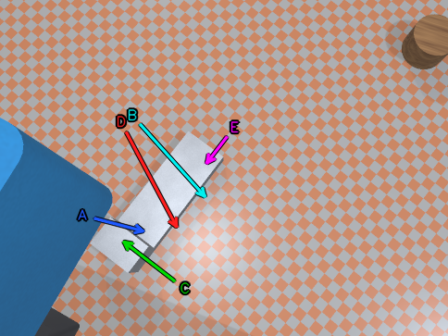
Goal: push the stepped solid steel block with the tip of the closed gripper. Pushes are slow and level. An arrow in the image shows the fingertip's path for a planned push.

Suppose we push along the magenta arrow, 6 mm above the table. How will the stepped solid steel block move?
It slides along with almost no turn.
